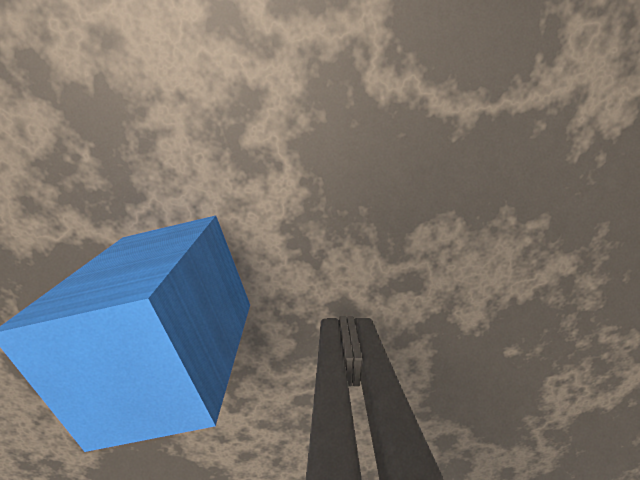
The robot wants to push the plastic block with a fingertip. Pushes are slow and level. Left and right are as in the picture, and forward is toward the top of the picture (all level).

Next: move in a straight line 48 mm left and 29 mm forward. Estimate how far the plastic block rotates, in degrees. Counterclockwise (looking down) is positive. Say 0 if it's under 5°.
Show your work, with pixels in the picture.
The push goes from (345, 328) to (202, 259).
In the picture, it goes mostly left.
The center of mass is at (160, 314). Projected to the push's height, it's at (176, 292).
The push's line passes above the center of mass.
Pushing left, above the center of mass, turns it counterclockwise.
Answer: 20
